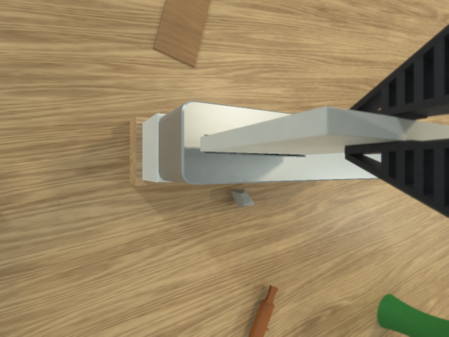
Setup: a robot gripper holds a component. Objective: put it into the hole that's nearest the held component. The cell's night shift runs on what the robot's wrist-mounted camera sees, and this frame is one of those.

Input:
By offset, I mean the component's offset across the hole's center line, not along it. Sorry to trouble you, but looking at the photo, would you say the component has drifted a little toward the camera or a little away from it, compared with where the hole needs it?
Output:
toward
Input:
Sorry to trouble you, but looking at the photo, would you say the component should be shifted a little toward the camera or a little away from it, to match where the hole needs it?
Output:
away
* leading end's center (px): (259, 147)
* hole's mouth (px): (260, 147)
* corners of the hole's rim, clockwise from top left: (205, 135), (305, 142), (305, 156), (205, 153)
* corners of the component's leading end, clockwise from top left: (200, 137), (307, 143), (307, 154), (200, 151)
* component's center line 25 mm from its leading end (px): (298, 142)
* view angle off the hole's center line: 37°
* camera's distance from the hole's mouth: 14.3 cm
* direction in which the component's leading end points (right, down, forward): [-0.48, 0.00, 0.88]
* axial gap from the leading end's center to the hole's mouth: 11.4 mm
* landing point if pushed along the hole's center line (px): (246, 148)
